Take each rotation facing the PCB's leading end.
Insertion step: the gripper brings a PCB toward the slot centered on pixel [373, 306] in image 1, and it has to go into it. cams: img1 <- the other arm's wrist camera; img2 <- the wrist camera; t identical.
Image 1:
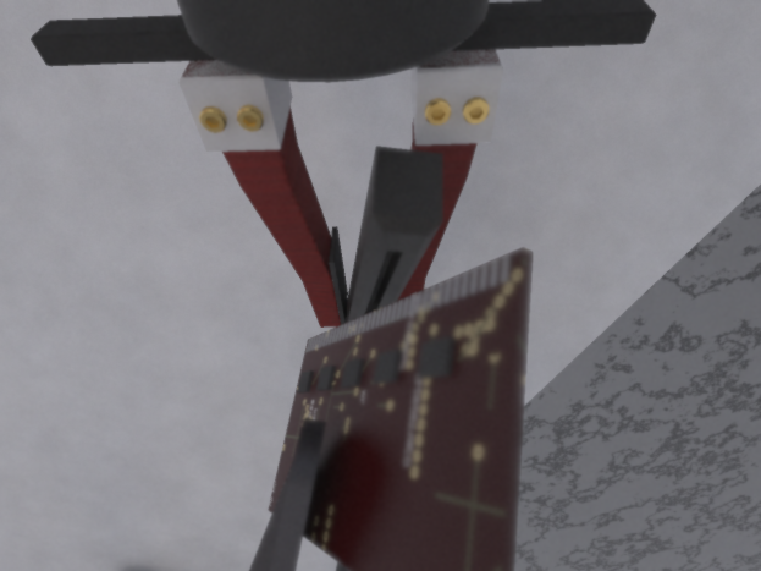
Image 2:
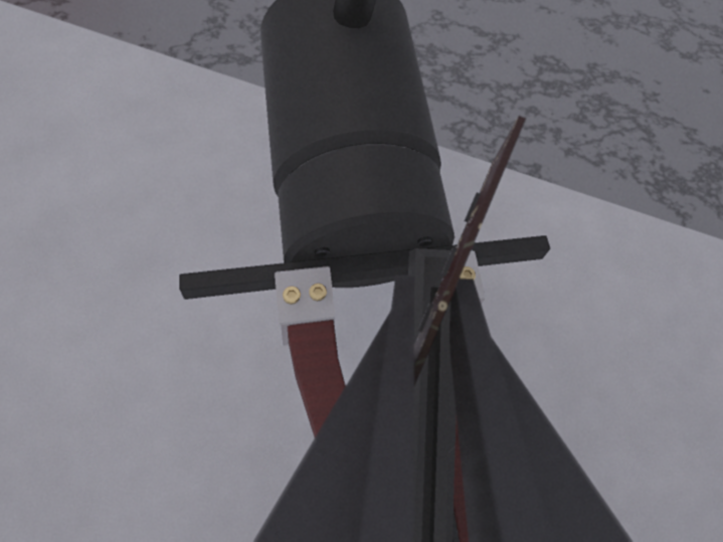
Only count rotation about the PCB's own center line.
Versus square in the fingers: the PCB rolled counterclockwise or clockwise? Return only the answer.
Counterclockwise
